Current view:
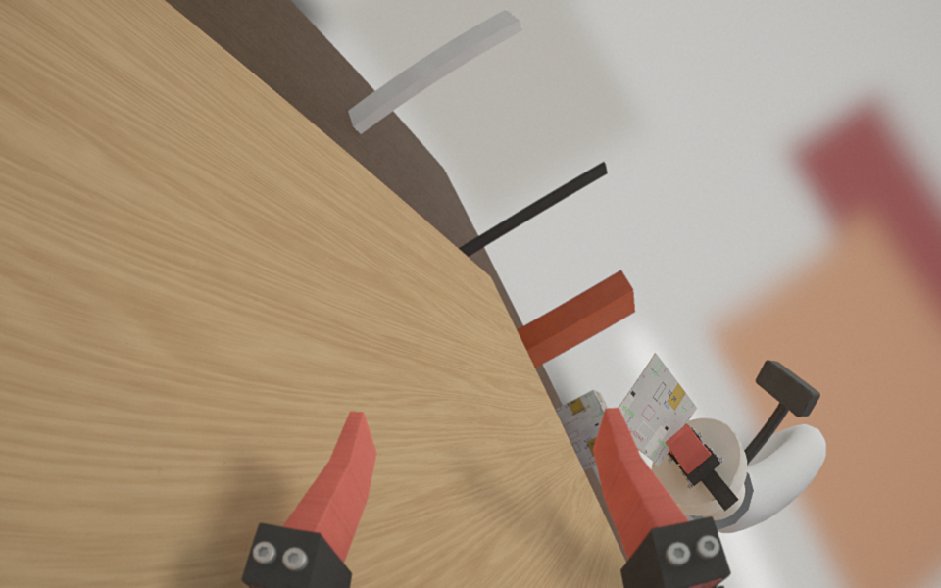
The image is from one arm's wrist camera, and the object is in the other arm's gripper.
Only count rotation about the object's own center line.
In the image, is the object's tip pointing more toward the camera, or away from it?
Toward
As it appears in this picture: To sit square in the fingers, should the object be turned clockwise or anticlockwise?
Clockwise
